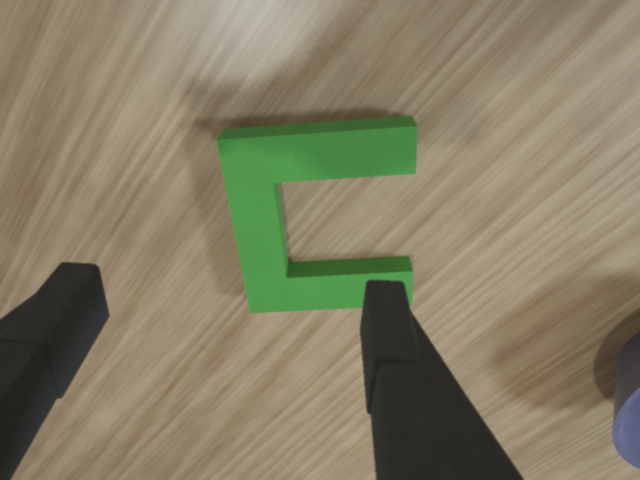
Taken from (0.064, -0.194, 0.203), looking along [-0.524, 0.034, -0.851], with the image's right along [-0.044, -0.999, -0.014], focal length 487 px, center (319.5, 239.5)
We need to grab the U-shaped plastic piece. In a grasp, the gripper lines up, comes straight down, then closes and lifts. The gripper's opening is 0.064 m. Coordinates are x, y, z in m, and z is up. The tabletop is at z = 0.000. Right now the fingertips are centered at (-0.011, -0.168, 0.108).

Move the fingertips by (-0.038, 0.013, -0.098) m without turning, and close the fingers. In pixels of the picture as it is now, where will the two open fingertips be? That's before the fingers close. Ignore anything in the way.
(183, 227) and (322, 235)

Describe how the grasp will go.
It's held firmly, and lifts cleanly.
